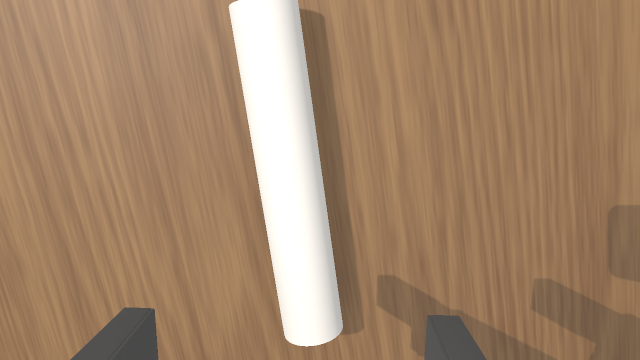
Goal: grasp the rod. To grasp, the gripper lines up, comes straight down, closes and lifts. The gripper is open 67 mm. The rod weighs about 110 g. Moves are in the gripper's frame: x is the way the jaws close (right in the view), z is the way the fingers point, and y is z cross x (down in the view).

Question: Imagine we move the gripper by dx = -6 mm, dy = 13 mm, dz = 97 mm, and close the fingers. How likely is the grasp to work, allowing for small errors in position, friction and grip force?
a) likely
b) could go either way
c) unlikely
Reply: c

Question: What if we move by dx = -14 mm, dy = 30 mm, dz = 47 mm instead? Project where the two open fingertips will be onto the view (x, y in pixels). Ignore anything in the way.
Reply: [176, 337] and [356, 342]
